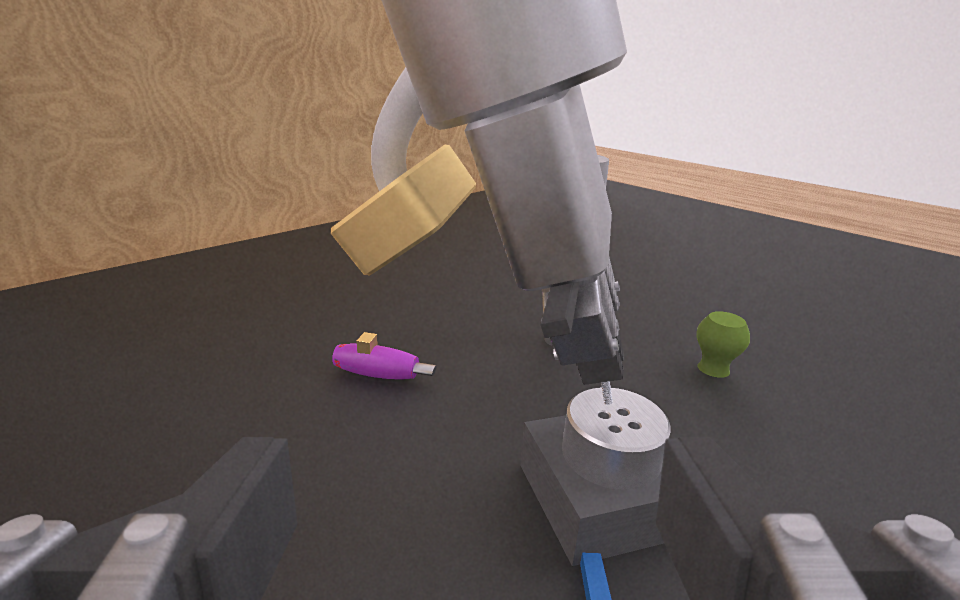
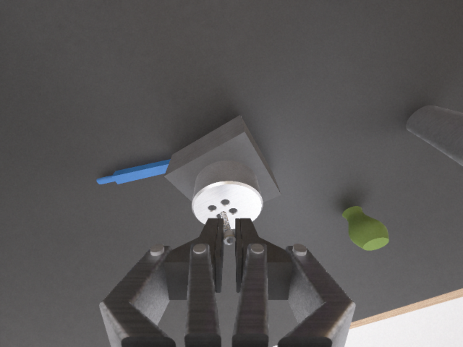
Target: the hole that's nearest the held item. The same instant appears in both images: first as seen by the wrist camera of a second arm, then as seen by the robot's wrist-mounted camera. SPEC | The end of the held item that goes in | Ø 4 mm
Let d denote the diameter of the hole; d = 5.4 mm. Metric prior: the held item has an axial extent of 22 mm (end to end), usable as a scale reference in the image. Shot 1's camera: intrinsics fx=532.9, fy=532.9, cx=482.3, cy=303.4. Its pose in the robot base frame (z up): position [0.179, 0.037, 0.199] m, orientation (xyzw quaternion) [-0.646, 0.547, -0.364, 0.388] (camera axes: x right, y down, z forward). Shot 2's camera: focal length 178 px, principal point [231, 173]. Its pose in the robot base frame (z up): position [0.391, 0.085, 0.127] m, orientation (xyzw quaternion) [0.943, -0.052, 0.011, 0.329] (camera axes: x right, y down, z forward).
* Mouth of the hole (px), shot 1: [603, 414]
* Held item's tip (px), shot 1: [608, 403]
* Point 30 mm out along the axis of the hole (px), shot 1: [613, 358]
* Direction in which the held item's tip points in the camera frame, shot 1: [0.19, 0.95, 0.24]
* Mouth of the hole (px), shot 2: [225, 202]
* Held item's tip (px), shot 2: [223, 213]
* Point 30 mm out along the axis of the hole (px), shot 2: [226, 248]
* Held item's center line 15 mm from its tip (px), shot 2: [227, 230]
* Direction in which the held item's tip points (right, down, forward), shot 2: [-0.19, -0.37, 0.91]
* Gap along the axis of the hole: 7.7 mm
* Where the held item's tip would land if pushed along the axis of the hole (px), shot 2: [222, 203]
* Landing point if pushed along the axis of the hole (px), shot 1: [605, 416]
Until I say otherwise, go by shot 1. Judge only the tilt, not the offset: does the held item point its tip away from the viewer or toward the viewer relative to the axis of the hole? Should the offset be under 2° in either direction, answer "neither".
Toward
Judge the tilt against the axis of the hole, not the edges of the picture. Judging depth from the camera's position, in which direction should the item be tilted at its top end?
Toward the camera's position
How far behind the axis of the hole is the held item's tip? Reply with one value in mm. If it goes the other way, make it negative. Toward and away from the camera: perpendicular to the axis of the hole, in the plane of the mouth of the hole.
-1.4
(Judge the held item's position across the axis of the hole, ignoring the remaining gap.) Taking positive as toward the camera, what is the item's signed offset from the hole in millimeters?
+1.4 mm
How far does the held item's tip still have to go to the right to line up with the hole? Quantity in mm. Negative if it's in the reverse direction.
-1.0
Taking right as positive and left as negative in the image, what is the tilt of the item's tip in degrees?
17°
